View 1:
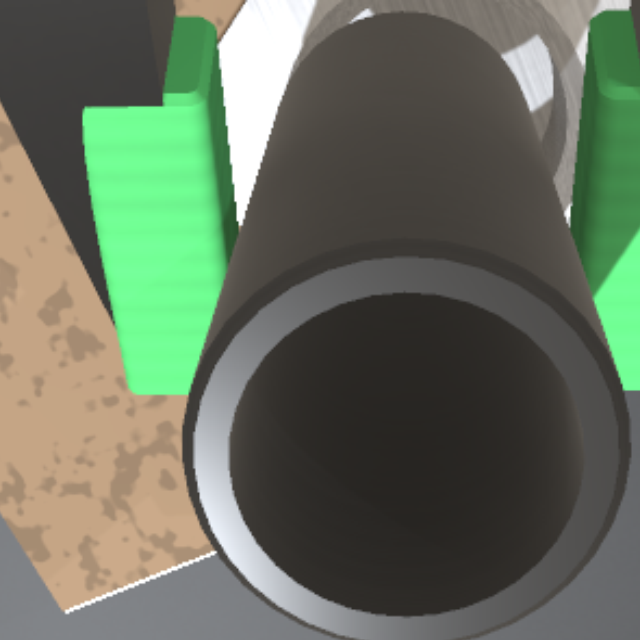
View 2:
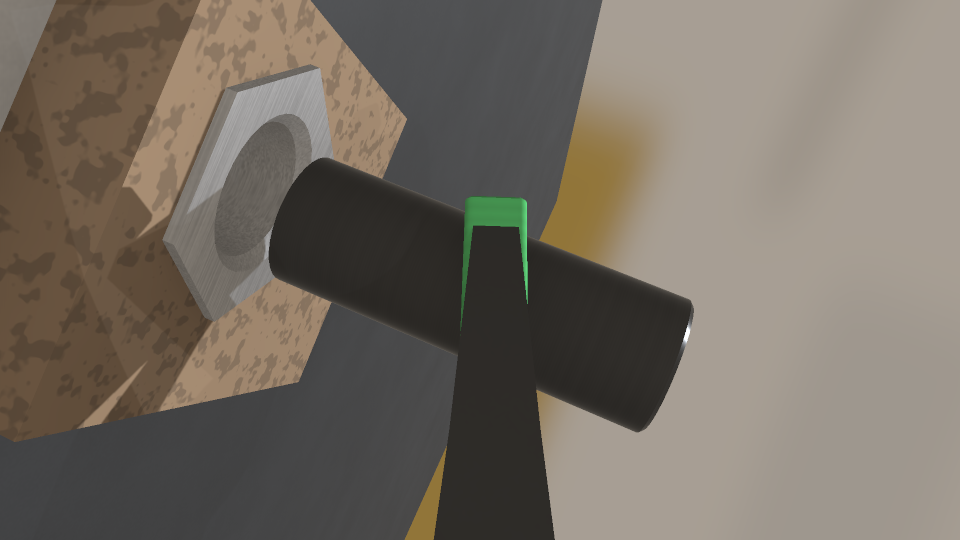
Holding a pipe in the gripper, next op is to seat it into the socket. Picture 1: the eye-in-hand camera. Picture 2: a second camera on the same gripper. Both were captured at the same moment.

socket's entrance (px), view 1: (436, 132)
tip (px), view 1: (402, 148)
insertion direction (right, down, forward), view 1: [0.01, -0.49, 0.87]
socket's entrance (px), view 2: (267, 194)
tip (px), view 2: (306, 219)
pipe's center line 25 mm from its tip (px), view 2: (442, 275)
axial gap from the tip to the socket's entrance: 6.8 mm
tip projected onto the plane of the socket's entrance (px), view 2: (270, 205)
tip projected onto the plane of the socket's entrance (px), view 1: (402, 129)
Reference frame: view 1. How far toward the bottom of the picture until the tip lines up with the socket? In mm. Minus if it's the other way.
0.2
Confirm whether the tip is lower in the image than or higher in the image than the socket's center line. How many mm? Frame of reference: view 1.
0.2 mm higher
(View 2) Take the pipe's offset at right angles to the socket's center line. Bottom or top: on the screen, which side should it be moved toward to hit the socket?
top
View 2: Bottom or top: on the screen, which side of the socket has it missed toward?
bottom
